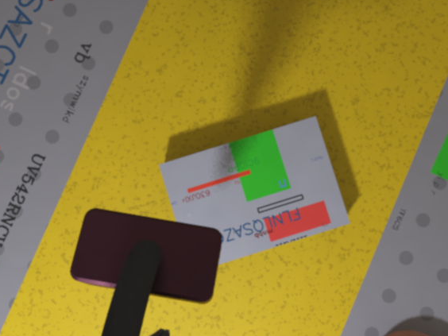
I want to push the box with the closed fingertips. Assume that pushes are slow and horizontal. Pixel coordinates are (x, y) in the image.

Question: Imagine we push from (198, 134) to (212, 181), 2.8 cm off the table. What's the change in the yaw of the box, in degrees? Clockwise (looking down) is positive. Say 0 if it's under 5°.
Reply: -15
